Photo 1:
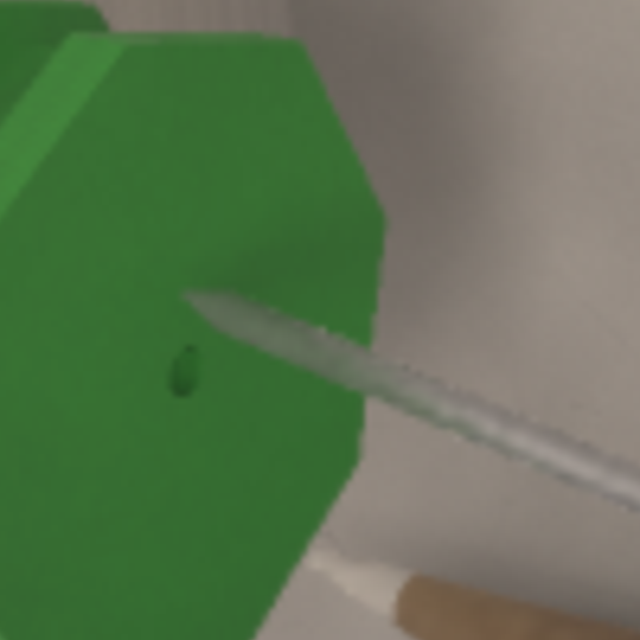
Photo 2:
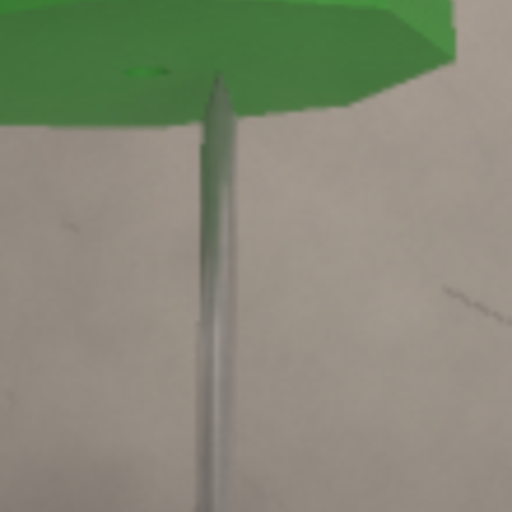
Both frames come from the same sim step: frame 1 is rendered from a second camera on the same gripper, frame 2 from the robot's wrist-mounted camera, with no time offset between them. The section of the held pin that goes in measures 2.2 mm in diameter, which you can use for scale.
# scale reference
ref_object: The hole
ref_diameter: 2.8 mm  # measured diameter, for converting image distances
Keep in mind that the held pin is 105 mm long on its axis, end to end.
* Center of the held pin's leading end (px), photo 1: x=183, y=292
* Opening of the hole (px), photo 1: x=186, y=372
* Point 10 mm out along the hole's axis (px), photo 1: x=333, y=411
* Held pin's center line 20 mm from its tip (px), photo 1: x=463, y=414
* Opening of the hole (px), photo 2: x=146, y=71
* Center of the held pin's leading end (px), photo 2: x=219, y=73
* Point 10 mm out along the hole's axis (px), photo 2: x=153, y=227
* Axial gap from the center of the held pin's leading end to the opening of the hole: 0 mm
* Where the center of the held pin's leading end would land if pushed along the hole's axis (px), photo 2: x=219, y=70
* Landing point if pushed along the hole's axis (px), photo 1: x=181, y=292
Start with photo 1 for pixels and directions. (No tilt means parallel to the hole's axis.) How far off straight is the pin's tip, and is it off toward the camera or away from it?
4°, away from the camera
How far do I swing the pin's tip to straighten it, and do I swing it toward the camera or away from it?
4°, toward the camera
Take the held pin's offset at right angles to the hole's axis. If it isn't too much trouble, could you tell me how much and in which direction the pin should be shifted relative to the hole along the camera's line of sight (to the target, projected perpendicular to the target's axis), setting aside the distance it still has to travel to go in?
2 mm away from the camera
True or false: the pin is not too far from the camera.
True
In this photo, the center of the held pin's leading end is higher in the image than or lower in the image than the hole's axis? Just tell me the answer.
Higher
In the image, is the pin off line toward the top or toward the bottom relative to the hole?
Toward the top
